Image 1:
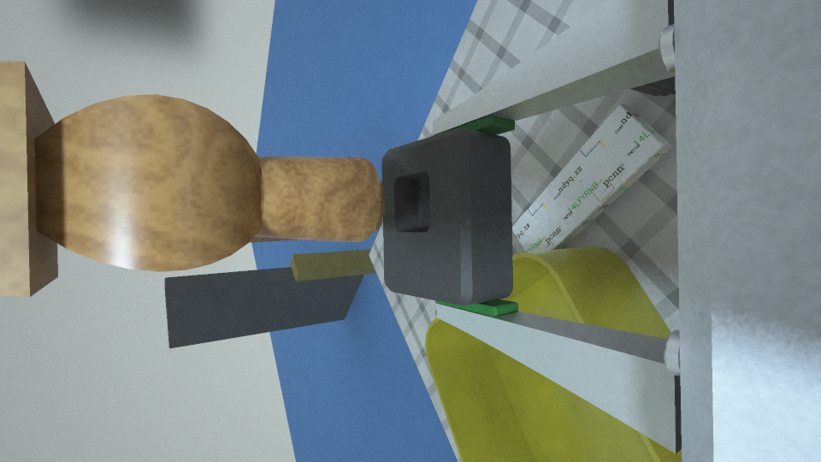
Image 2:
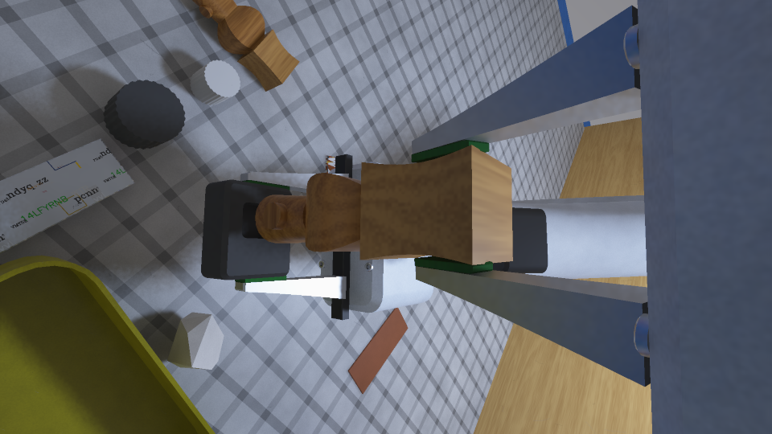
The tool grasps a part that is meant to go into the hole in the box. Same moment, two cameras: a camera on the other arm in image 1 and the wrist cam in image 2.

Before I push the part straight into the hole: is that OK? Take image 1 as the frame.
Yes. It's lined up and straight, so slide it straight in.
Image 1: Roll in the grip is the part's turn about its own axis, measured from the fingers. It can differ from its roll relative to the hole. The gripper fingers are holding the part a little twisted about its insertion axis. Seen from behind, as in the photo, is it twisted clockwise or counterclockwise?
Clockwise
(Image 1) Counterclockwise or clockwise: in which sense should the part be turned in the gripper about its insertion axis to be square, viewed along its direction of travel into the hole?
Counterclockwise
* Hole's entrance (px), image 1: (411, 203)
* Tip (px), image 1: (377, 202)
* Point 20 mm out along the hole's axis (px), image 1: (340, 201)
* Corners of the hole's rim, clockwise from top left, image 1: (393, 177), (429, 170), (430, 232), (394, 232)
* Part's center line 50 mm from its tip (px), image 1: (117, 194)
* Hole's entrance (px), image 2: (258, 221)
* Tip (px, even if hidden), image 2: (273, 220)
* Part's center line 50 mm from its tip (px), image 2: (370, 215)
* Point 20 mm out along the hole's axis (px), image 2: (289, 219)
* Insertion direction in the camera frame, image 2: [-0.82, 0.04, 0.58]
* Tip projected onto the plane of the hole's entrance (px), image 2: (257, 220)
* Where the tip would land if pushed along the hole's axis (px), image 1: (410, 203)
